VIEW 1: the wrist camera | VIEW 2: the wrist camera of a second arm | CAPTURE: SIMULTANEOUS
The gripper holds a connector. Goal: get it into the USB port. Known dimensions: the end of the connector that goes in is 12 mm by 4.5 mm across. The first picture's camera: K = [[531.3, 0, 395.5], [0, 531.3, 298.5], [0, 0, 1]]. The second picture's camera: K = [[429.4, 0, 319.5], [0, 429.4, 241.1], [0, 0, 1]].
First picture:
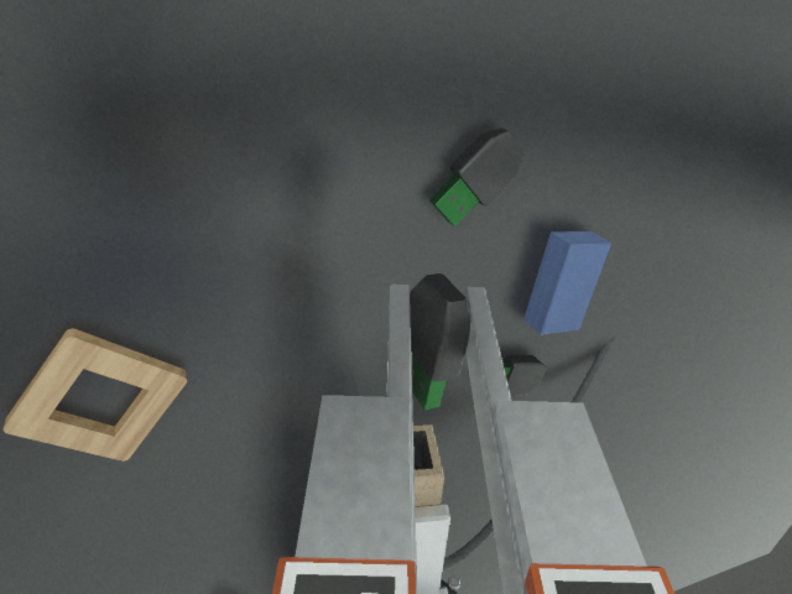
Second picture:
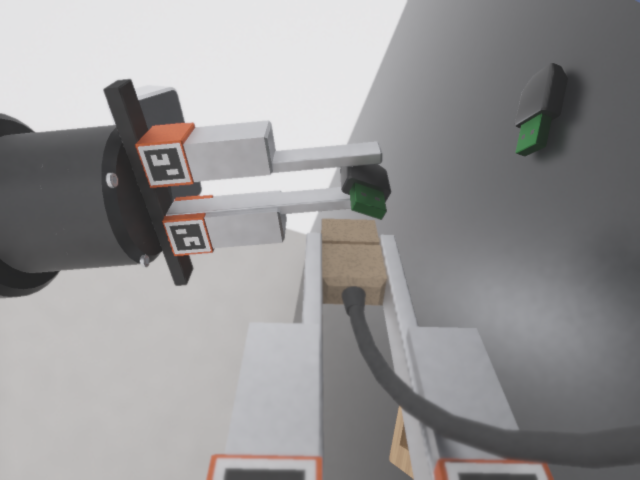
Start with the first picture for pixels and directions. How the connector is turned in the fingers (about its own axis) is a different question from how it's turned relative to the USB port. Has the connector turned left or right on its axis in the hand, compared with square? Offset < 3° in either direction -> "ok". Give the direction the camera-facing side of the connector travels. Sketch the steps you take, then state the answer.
Across its tip, its midline runs from (413, 394) to (428, 391)
Square in the fingers, that would run from (412, 392) to (429, 393)
So it's rolled about 27° right
Answer: Right
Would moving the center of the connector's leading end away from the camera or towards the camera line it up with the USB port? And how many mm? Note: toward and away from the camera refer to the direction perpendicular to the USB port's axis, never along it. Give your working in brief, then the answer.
The first picture: tip at (421, 393), USB port at (420, 449)
The second picture: tip at (369, 210), USB port at (347, 231)
Let g be the gap along the axis, d the offset away from the first picture's camera, and s the offset to the right in the first picture
s ≈ -1.1 mm
In the first picture it looks 14.1 mm out along the axis: 0.64 g + 0.77 d = 14.1
In the second picture it looks 8.3 mm across the axis (right is positive): 1.0 d - 0.08 s = 8.3
Solving: g = 12.2 mm, d = 8.2 mm
Answer: Towards, 8.2 mm
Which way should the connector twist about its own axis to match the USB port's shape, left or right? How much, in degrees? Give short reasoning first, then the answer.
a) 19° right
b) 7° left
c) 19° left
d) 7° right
Across its tip, its midline runs from (413, 394) to (428, 391)
Matched to the USB port, that would run from (412, 392) to (429, 393)
So it's rolled about 19° right
Answer: c
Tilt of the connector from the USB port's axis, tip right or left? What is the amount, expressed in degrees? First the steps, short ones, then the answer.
Tip at (421, 393)
30 mm back along its center line: (442, 297)
If it were straight, that would be at (429, 297)
The difference has a component of 13.7 px right
At about 4.4 px/mm, that's 13.7 / 4.4 = 3.1 mm
Its back end leans asin(3.1 / 30) = 6° that way, so its tip points left
Answer: Left, 6°
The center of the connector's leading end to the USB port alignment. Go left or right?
Right
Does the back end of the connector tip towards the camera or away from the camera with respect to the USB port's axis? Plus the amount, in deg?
Away, 1°
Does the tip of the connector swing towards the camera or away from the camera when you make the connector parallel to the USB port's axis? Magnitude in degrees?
Away, 1°
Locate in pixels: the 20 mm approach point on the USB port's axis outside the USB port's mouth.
(425, 393)
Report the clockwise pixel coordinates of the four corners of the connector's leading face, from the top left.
(403, 379), (417, 376), (439, 407), (424, 411)
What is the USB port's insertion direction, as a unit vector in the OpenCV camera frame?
[-0.04, 0.82, 0.56]
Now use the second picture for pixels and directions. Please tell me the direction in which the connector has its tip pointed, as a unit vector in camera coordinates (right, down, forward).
[0.00, 0.64, -0.76]
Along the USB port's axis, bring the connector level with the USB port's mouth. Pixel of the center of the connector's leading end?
(372, 229)
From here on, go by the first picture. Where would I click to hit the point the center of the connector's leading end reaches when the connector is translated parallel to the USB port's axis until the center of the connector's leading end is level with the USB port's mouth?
(418, 425)
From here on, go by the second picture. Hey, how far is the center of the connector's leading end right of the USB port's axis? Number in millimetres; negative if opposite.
8.2
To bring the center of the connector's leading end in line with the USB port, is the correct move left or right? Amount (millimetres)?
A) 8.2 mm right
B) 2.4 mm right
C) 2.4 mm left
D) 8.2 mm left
D
